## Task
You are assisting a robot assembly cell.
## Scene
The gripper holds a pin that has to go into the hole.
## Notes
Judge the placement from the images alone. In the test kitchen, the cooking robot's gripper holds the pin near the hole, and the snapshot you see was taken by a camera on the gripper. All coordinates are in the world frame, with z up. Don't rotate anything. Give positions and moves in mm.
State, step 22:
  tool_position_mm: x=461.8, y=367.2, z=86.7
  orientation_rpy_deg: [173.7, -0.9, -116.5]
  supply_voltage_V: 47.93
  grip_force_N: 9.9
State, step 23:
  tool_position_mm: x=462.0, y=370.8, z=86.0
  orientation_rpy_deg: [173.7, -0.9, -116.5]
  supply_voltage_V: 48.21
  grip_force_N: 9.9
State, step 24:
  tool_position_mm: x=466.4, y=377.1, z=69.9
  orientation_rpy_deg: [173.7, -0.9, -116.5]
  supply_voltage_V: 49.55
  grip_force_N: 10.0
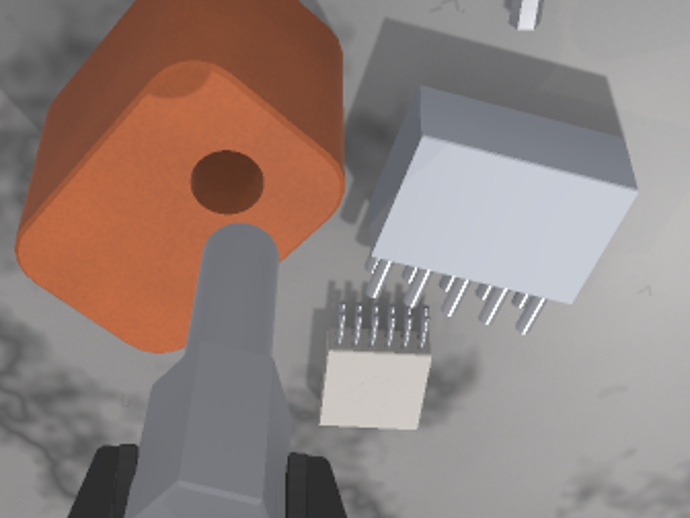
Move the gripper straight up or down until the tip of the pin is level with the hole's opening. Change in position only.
x=0.0, y=0.0, z=-22.1

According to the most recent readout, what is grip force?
10.0 N

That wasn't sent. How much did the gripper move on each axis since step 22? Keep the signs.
x=4.6, y=9.9, z=-16.8

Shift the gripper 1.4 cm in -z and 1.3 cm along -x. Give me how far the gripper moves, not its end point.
x=-13.0, y=0.0, z=-14.0
